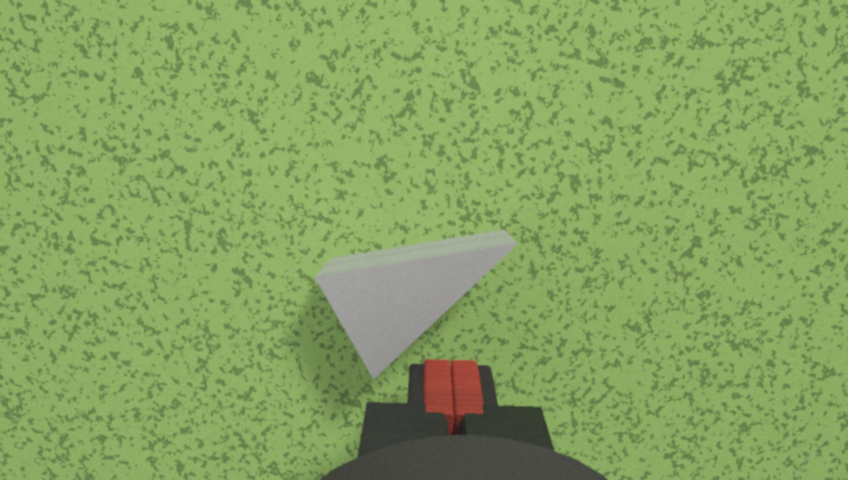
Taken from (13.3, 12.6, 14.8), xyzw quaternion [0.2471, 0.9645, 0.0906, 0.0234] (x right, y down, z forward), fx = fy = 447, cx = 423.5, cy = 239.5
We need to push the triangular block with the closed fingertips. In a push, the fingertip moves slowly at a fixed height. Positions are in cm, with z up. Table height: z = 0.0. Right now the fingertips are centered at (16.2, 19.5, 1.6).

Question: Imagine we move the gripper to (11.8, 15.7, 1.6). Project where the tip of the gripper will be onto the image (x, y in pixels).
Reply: (519, 222)

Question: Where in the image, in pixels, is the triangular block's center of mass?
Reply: (403, 289)

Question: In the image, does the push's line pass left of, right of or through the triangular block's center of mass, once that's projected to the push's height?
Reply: Right of it

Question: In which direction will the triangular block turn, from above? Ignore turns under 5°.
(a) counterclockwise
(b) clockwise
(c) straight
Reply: a

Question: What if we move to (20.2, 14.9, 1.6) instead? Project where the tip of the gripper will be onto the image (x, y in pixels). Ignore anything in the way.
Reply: (266, 325)

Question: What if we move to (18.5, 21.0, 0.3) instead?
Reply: (409, 433)
